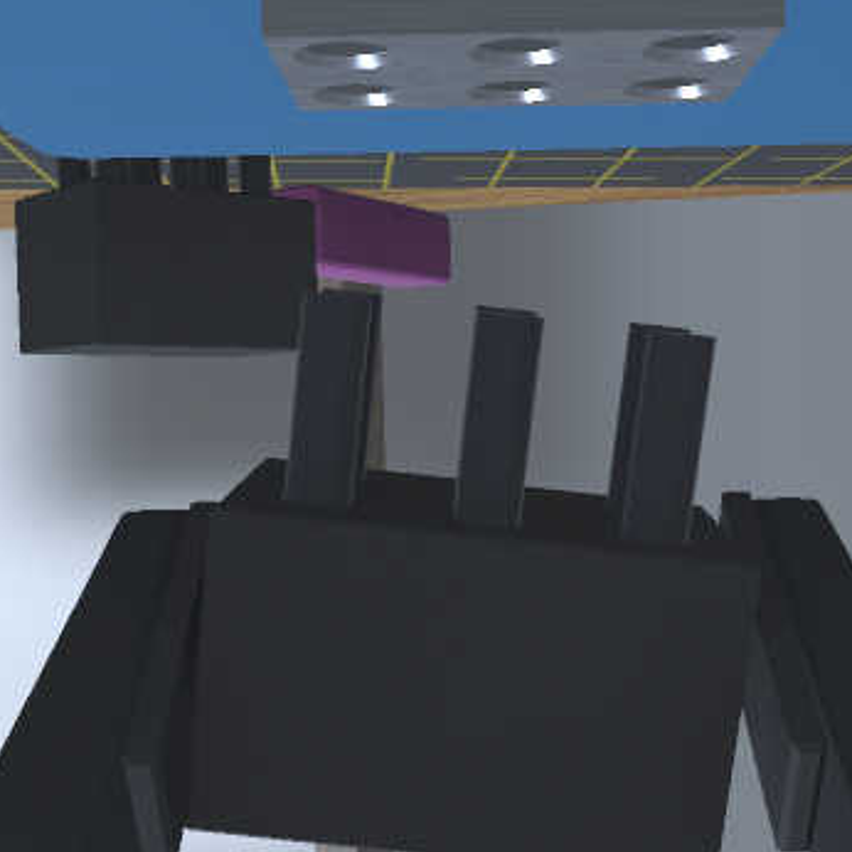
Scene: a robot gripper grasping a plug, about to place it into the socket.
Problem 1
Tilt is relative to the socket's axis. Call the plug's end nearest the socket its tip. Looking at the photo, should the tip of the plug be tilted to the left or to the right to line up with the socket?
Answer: To the left.
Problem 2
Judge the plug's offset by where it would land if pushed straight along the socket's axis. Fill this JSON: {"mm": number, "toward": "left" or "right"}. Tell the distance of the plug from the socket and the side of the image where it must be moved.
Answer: {"mm": 1.0, "toward": "right"}
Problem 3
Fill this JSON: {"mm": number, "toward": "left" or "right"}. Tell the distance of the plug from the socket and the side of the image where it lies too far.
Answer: {"mm": 1.0, "toward": "left"}
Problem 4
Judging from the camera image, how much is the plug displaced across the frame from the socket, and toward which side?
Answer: 1.0 mm toward the left
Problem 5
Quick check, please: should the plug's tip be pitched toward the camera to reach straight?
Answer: No
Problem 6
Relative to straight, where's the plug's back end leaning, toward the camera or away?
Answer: It's leaning away from the camera.
